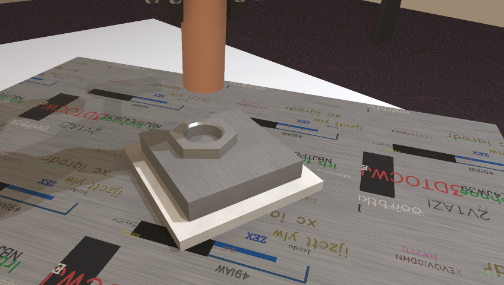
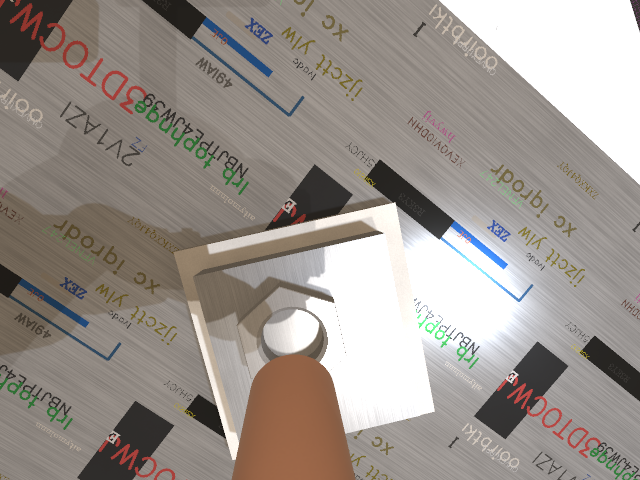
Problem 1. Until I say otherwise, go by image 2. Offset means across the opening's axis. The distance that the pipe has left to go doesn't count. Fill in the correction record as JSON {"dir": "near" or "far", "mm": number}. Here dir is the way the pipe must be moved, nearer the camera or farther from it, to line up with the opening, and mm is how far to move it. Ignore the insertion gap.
{"dir": "near", "mm": 2}
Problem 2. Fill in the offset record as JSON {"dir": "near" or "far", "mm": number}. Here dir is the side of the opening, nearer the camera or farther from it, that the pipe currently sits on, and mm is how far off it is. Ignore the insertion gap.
{"dir": "far", "mm": 2}
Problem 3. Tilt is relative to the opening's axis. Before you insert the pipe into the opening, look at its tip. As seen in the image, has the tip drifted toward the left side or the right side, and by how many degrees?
The left side, 2 degrees
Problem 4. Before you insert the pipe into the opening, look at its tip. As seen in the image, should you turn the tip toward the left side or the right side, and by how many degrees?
The right side, 2 degrees
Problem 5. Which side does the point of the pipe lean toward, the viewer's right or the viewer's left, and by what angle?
The viewer's left, 2°
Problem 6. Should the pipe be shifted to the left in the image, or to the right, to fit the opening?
It should be shifted to the left.
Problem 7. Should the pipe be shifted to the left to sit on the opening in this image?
Yes
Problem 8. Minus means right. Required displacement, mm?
2 mm
